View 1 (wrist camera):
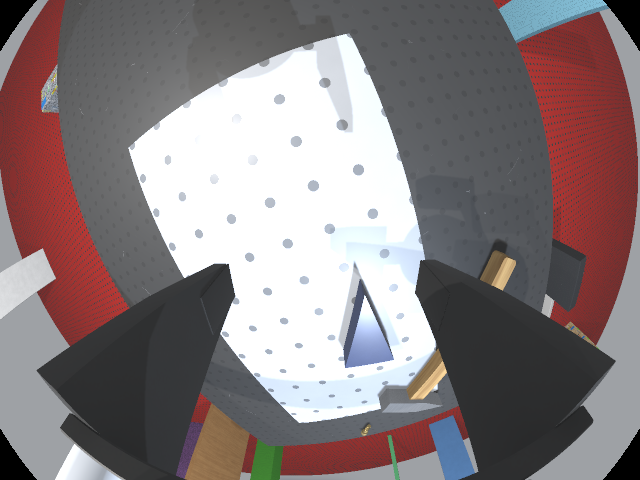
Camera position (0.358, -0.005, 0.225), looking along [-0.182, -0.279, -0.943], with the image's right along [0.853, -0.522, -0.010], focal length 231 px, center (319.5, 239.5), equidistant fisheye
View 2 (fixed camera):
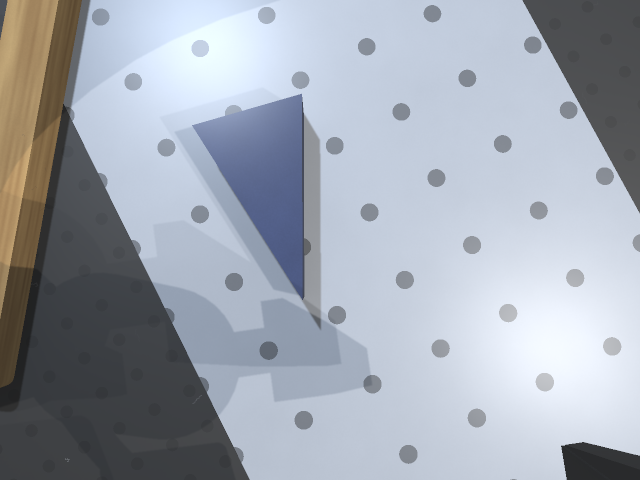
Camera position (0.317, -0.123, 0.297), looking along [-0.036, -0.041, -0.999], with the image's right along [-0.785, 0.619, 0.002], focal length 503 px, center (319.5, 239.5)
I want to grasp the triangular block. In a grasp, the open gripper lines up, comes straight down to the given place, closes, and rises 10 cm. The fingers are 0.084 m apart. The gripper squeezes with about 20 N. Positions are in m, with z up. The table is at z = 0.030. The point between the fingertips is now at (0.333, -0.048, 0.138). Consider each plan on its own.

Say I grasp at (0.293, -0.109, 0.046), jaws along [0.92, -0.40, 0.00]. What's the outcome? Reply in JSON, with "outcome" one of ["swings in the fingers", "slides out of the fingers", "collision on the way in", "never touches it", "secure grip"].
{"outcome": "collision on the way in"}

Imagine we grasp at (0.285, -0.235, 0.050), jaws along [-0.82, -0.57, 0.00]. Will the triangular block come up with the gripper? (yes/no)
no

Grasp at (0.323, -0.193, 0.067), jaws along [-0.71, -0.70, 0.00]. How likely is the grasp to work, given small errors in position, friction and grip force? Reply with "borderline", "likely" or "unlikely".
unlikely

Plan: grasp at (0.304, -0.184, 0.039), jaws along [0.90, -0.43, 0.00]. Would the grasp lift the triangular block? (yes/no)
yes

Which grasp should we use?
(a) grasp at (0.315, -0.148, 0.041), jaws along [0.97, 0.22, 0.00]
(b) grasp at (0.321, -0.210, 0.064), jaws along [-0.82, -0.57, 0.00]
(a)
